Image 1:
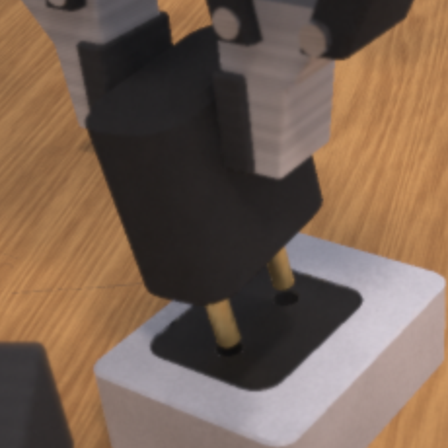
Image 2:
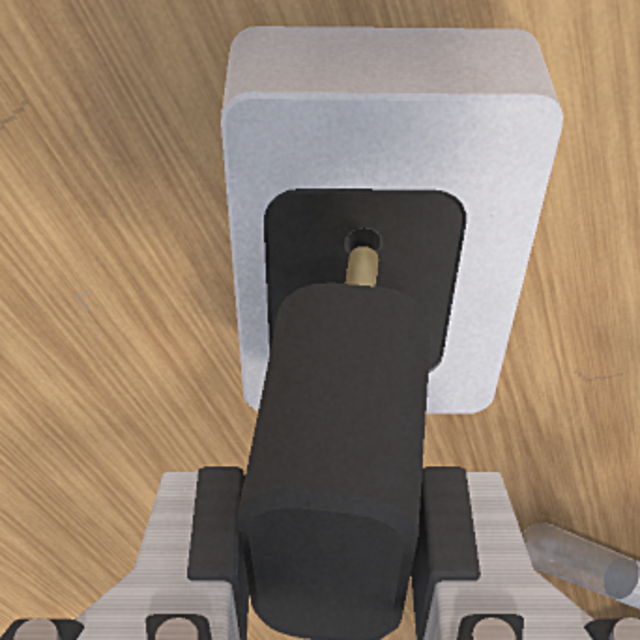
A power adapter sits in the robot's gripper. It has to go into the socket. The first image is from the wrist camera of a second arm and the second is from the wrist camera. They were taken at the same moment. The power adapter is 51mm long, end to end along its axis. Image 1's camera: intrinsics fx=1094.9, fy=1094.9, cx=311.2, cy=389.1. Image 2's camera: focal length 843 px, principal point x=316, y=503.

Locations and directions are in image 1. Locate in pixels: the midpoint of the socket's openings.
x=258, y=321

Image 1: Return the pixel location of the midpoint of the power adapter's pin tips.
x=257, y=313

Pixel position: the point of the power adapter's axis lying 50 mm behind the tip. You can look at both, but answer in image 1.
x=186, y=73

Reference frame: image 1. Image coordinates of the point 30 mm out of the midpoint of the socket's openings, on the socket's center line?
x=243, y=184

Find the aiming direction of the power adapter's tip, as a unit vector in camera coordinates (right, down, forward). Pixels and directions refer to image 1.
[0.21, 0.76, 0.62]

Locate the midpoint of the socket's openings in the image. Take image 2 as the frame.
x=360, y=293

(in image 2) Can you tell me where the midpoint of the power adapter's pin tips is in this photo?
x=361, y=302

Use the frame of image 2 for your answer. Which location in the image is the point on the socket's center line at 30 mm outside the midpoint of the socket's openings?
x=367, y=432

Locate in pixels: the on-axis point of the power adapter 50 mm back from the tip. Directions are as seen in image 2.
x=325, y=579

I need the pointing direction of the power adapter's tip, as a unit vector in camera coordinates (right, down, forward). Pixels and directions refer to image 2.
[0.12, -0.84, 0.53]

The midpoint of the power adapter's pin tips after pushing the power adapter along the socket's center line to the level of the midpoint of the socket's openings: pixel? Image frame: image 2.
x=361, y=294

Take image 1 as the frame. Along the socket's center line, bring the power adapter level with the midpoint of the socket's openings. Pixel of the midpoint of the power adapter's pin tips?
x=258, y=321

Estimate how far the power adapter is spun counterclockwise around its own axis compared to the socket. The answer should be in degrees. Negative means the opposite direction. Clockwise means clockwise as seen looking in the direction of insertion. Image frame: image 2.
+0.6

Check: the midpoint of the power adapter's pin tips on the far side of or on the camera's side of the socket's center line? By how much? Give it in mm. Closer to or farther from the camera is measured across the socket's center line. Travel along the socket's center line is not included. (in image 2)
0.0 mm

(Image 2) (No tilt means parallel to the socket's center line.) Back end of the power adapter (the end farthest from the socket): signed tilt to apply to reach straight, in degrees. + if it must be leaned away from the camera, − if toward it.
-4.4°

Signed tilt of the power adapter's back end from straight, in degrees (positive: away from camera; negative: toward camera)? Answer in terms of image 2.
+4.4°

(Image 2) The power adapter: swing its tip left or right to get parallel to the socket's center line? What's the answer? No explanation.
Left

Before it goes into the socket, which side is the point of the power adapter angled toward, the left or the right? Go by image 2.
It's angled toward the right.
